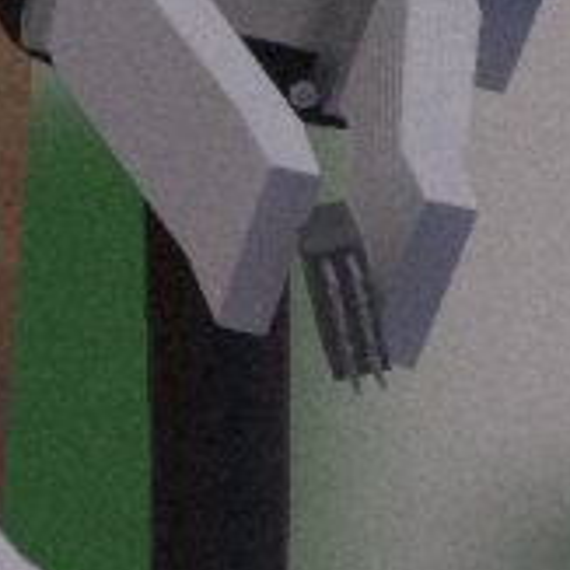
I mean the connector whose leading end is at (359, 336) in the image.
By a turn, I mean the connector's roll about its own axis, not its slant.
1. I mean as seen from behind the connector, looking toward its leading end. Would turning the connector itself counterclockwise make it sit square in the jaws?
Yes
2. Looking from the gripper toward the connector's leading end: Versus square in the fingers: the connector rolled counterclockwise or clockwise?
Clockwise
